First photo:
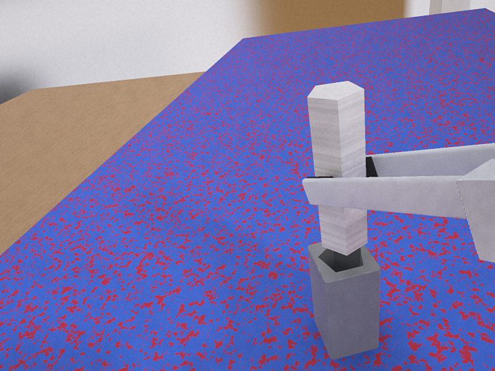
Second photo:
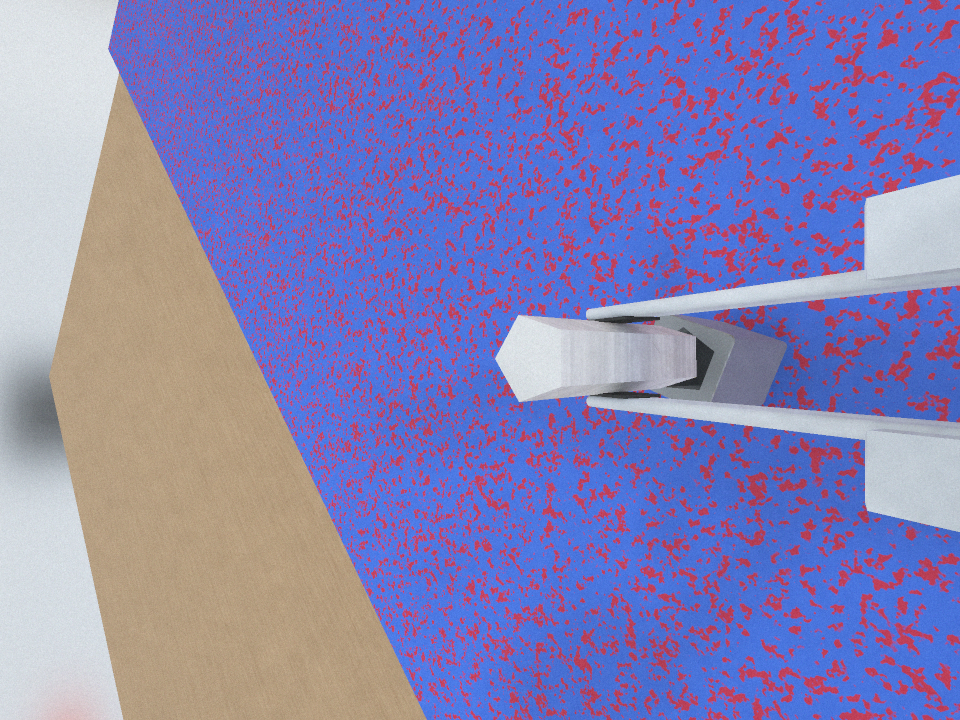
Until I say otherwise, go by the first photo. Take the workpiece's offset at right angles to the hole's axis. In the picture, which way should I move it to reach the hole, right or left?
left
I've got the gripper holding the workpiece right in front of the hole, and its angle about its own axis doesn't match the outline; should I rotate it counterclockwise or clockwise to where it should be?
Rotate it 21° clockwise.
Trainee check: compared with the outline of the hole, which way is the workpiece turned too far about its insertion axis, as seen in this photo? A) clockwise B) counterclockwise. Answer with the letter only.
B
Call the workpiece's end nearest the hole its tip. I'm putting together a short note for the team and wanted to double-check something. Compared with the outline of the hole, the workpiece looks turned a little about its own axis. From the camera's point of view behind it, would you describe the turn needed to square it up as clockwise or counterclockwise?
Clockwise
